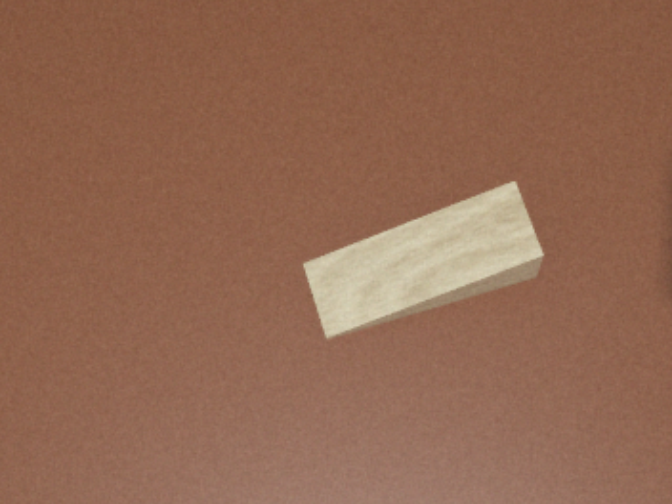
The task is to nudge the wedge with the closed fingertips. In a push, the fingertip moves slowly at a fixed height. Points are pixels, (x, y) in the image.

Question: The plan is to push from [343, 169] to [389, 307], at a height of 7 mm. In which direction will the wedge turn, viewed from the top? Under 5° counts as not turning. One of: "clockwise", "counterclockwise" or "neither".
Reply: counterclockwise

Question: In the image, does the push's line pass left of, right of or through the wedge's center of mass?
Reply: Left of it
